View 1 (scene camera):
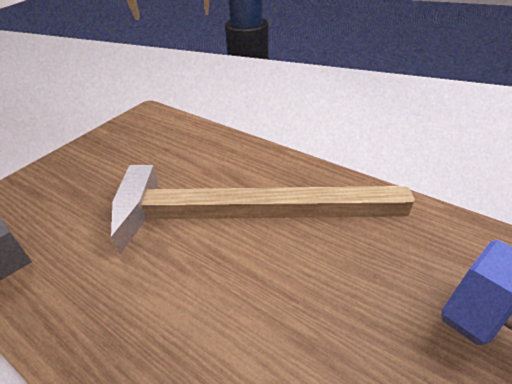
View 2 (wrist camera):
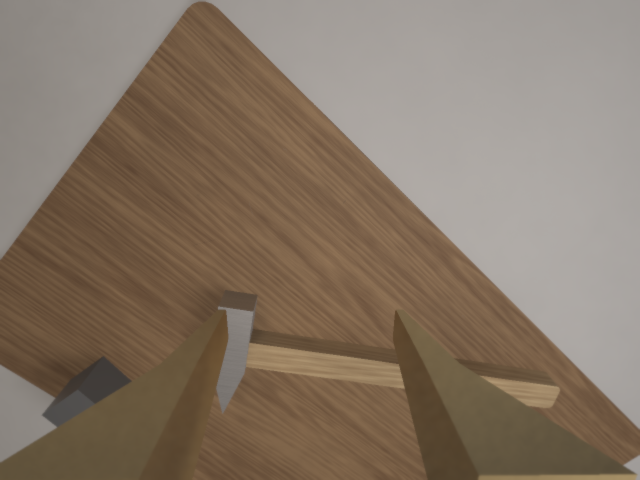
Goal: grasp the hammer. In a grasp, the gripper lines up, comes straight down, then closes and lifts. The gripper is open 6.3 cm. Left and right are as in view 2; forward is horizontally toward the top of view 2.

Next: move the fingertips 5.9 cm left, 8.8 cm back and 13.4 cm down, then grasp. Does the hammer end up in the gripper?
Yes.
